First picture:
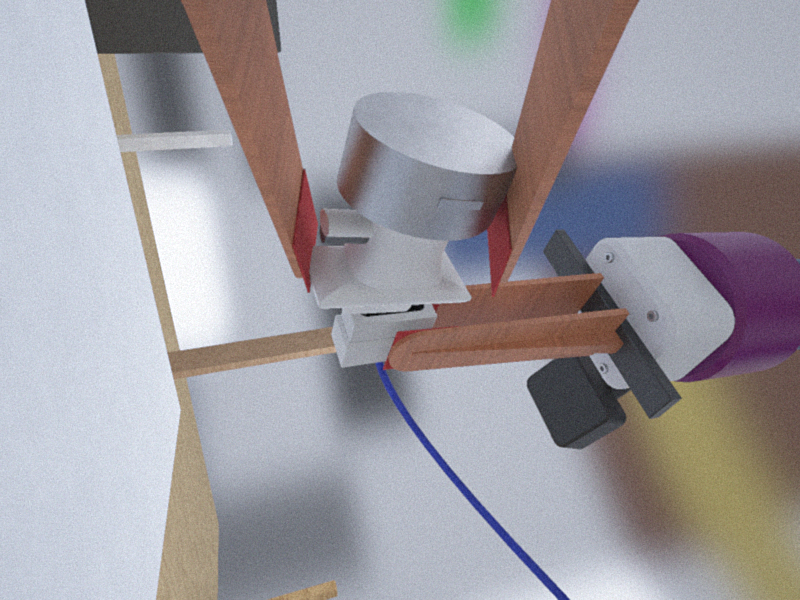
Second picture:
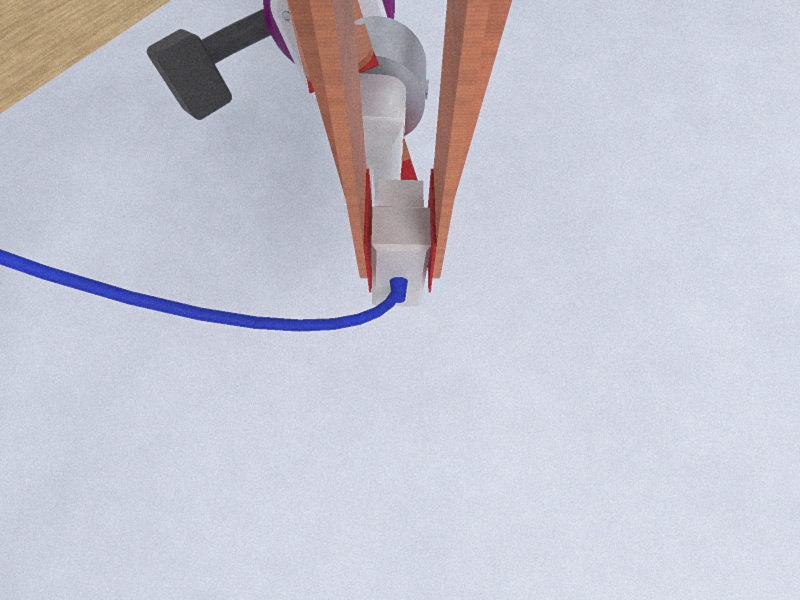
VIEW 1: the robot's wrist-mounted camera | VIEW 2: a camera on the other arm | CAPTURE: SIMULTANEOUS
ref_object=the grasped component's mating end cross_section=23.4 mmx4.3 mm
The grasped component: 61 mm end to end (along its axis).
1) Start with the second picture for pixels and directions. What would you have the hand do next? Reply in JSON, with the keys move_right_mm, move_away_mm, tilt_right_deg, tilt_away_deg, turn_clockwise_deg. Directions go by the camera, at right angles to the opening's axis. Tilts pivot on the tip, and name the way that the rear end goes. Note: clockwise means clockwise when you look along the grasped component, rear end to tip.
{"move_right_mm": 10.5, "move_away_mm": -12.3, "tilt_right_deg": -3, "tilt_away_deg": 5, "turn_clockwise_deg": 0}

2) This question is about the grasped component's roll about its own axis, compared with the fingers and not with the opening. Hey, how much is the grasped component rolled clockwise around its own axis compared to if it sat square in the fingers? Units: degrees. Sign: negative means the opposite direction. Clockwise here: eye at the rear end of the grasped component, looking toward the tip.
-21
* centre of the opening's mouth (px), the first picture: (391, 307)
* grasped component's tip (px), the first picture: (375, 307)
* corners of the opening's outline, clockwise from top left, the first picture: (356, 304), (420, 297), (426, 310), (361, 317)
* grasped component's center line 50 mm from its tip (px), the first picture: (427, 170)
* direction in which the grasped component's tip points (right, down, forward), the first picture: [-0.29, 0.70, 0.66]
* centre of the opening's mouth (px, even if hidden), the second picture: (398, 213)
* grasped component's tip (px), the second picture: (366, 200)
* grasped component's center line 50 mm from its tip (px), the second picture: (377, 88)
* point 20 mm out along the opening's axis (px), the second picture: (398, 163)
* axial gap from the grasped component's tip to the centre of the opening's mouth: 14.0 mm
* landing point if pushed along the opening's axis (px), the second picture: (365, 235)
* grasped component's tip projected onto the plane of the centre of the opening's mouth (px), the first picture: (367, 334)

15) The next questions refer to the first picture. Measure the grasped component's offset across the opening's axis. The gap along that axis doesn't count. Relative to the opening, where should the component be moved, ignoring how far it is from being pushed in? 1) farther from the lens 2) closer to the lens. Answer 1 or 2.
1

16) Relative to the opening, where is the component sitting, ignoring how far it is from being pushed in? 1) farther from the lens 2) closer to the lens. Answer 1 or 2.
2

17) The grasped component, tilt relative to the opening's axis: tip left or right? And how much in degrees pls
left, 2°
